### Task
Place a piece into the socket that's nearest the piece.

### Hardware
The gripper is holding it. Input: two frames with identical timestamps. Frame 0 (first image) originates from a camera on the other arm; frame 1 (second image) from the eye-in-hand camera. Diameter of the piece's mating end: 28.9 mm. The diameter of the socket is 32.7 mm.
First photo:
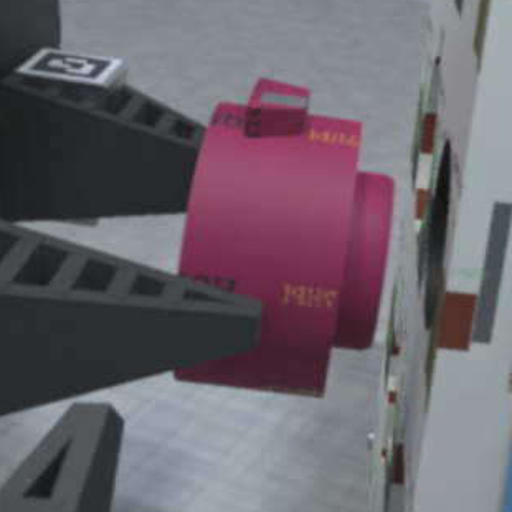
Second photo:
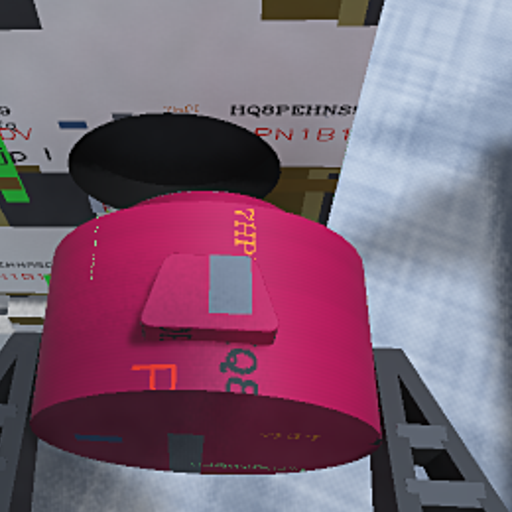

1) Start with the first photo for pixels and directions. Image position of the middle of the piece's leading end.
[382, 262]
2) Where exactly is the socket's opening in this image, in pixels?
[437, 233]
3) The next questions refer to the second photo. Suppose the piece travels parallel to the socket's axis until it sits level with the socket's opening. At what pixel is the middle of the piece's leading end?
[207, 185]
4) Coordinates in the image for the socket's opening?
[173, 172]
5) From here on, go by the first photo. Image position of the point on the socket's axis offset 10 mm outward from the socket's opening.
[377, 227]
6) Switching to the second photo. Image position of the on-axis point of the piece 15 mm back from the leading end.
[204, 332]
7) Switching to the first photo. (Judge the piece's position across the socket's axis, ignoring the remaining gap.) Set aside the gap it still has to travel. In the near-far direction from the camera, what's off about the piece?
It's too near the camera.
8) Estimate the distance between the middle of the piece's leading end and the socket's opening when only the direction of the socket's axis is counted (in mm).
8.7
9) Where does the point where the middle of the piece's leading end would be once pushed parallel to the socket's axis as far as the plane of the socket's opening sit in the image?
[435, 268]
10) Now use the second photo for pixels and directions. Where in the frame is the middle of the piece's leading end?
[206, 235]
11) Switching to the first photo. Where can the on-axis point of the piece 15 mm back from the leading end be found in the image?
[291, 250]
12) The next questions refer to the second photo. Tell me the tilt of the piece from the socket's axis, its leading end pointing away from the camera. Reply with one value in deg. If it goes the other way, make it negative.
1
